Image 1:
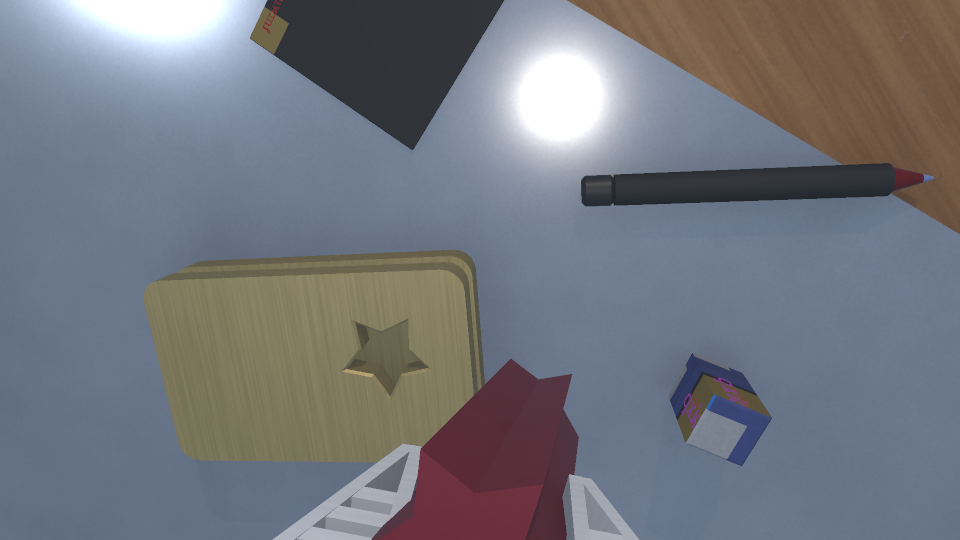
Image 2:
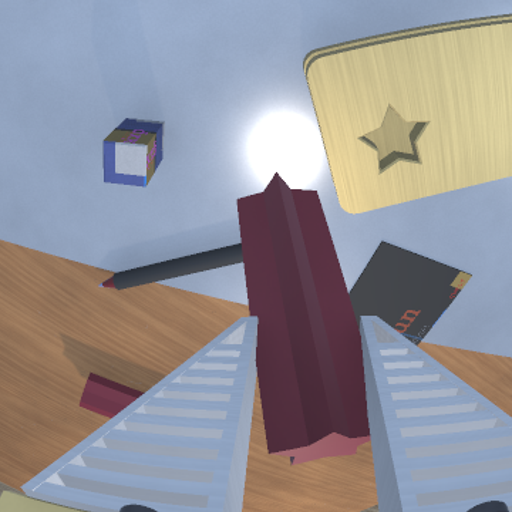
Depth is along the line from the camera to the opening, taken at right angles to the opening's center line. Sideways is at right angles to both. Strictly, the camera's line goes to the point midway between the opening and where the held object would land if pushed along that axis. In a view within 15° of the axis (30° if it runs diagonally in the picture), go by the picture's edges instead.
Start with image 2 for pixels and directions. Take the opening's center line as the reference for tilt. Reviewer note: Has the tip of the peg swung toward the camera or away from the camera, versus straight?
The tip has swung 16.2° toward the camera.
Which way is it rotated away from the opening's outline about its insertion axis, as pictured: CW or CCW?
CW
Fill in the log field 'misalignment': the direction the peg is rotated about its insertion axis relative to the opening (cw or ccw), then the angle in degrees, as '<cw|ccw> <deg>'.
cw 13.9
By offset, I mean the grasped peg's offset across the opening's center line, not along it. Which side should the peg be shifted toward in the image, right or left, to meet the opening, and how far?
Right, 41 mm
